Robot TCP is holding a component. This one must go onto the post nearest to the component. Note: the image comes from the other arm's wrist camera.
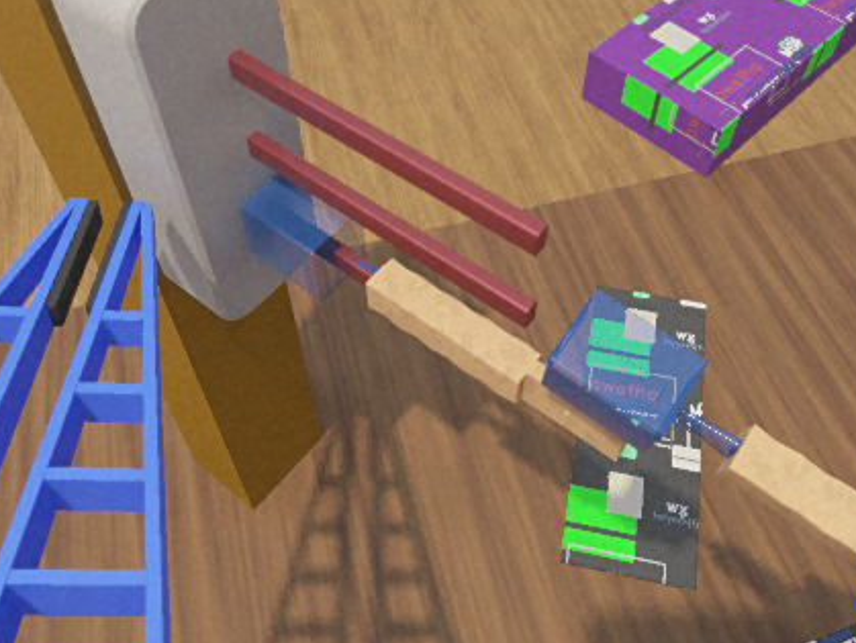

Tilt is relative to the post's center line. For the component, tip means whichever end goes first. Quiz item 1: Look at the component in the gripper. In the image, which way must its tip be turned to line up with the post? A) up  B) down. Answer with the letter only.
B

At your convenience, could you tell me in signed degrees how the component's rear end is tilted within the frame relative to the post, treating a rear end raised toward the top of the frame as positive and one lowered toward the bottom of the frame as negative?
-2°

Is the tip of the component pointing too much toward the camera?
Yes
